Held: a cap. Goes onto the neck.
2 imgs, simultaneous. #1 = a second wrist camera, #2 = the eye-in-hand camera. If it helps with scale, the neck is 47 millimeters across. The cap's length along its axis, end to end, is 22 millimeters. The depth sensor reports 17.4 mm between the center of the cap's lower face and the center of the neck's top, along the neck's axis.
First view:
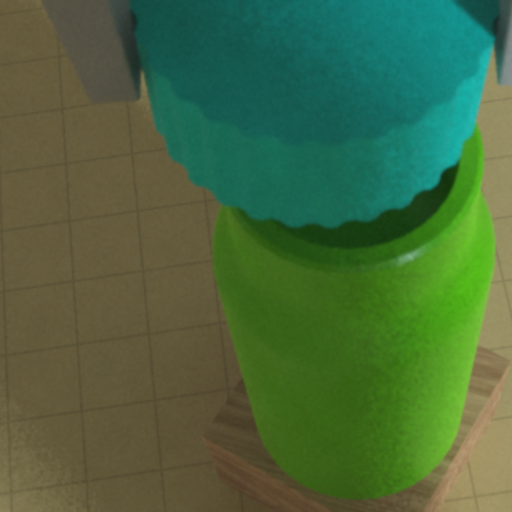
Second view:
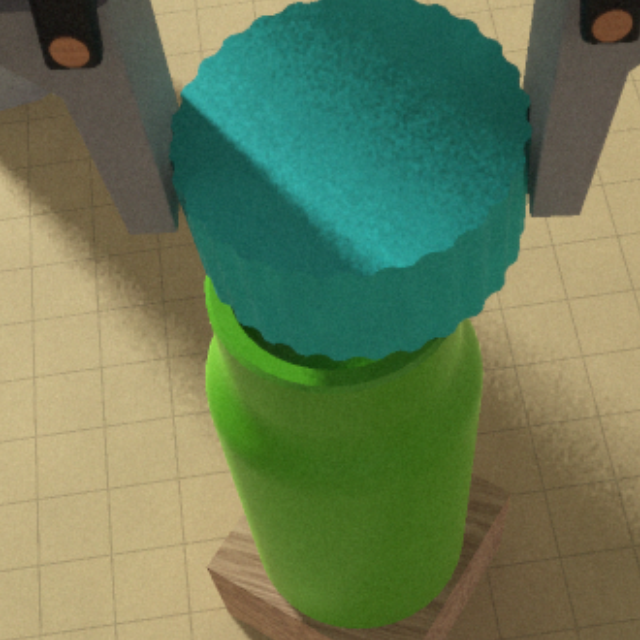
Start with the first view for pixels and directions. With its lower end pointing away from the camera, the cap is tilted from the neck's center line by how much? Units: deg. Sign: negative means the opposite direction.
0
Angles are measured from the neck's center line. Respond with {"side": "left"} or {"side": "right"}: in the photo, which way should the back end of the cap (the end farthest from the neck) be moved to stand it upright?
{"side": "left"}
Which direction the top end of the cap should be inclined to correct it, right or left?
It should be inclined to the left.
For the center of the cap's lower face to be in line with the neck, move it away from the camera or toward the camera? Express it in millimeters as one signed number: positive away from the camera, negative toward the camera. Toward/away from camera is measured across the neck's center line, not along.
-1.6
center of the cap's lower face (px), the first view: (315, 84)
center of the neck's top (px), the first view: (350, 152)
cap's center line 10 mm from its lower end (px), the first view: (315, 43)
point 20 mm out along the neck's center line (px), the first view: (347, 80)
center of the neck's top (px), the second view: (334, 277)
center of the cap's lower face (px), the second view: (360, 220)
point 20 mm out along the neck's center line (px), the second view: (326, 204)
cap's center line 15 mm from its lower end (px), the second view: (351, 157)
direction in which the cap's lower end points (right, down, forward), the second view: [0.09, 0.40, 0.91]
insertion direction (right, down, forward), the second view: [0.04, 0.40, 0.91]
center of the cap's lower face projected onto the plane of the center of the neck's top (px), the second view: (363, 282)
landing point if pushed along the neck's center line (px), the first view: (319, 146)
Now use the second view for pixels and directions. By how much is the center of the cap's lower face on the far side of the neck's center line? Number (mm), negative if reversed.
-1.8
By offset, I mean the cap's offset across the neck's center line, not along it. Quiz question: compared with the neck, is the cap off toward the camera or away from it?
Toward it
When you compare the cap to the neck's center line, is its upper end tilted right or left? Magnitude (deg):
3° left
